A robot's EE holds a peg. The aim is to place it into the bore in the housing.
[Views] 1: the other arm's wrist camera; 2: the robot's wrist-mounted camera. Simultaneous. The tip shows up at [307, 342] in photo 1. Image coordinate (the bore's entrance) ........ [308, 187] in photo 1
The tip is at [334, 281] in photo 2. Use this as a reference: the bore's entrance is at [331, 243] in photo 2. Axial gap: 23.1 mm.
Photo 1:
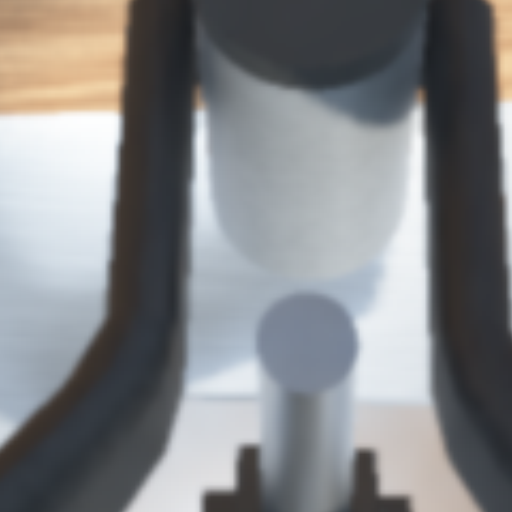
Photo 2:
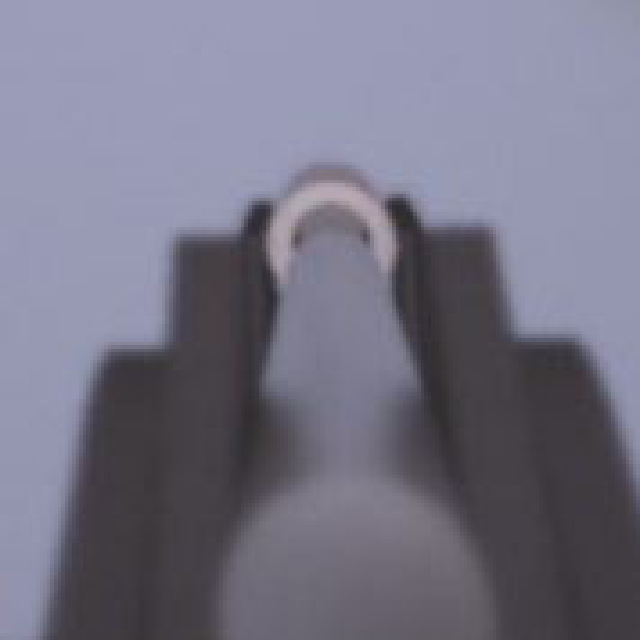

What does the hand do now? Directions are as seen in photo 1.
It's lined up and straight, so guide it straight in.
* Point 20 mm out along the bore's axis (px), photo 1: [307, 323]
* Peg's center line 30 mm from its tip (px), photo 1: [306, 490]
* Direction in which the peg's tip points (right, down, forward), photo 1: [-0.06, -0.60, -0.80]
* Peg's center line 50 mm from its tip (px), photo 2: [348, 511]
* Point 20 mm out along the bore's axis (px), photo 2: [333, 275]
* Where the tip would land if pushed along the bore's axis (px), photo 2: [331, 243]
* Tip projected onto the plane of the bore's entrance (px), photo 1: [308, 187]
